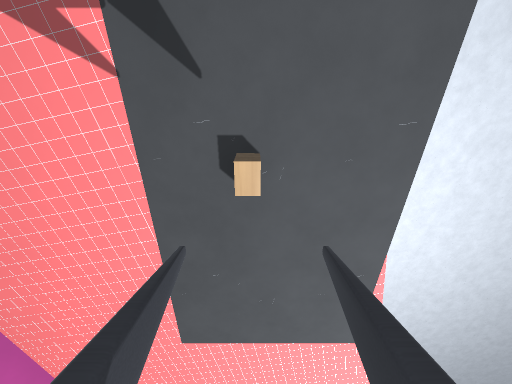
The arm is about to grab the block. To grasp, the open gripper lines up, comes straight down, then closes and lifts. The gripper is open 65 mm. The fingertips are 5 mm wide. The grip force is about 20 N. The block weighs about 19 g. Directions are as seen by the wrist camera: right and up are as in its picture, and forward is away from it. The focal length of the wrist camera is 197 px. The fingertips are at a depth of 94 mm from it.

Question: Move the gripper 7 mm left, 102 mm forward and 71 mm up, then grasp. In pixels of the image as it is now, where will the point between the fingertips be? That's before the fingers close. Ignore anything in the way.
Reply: (247, 148)

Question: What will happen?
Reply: The fingers miss it, and close on air.
